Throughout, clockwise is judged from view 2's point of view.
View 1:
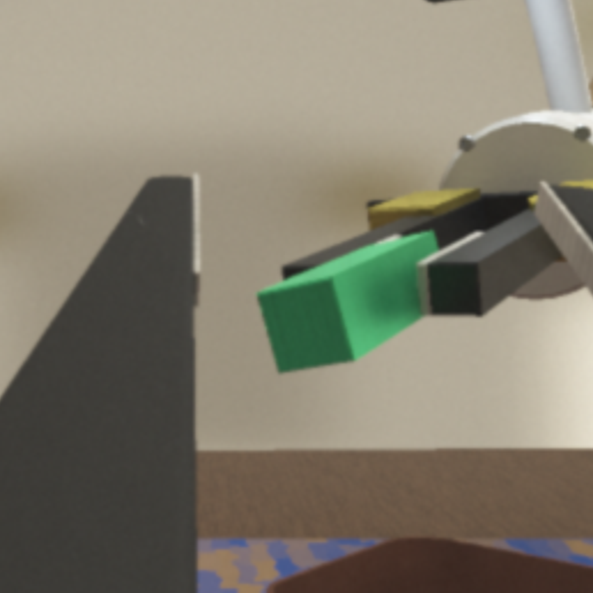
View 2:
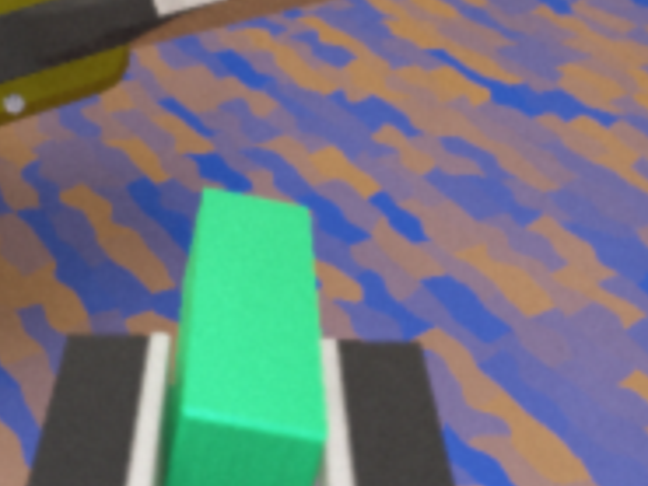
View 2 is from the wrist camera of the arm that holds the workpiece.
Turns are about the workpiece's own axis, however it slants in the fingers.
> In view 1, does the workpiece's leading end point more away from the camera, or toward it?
toward

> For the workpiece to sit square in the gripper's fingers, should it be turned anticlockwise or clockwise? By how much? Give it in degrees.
11° anticlockwise
